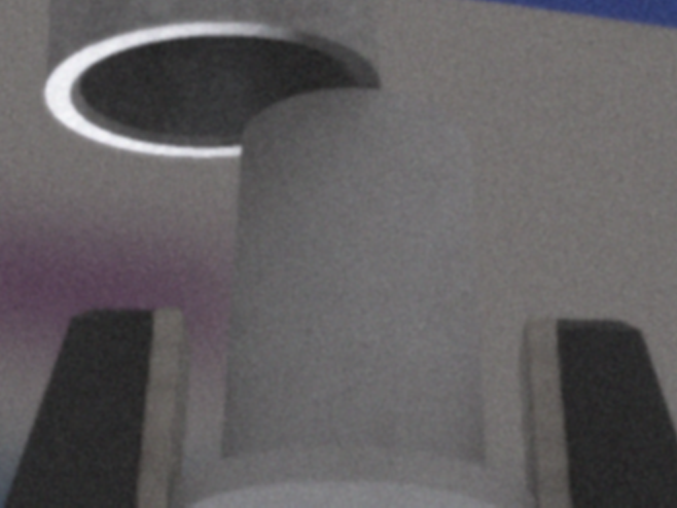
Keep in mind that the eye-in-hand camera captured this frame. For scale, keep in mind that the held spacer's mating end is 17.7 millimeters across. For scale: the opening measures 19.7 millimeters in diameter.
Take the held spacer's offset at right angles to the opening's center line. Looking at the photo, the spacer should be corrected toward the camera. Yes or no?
Yes
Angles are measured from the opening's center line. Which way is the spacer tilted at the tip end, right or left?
Right
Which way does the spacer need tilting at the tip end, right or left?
Left
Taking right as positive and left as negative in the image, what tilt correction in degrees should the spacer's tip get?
-4°
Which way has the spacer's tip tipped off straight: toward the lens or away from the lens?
Away from the lens, by 8°.
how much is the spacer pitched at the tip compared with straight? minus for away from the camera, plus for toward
-8°
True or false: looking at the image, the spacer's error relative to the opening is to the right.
True
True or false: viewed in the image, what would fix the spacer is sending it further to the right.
False
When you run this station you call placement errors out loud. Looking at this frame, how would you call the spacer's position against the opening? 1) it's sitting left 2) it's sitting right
2
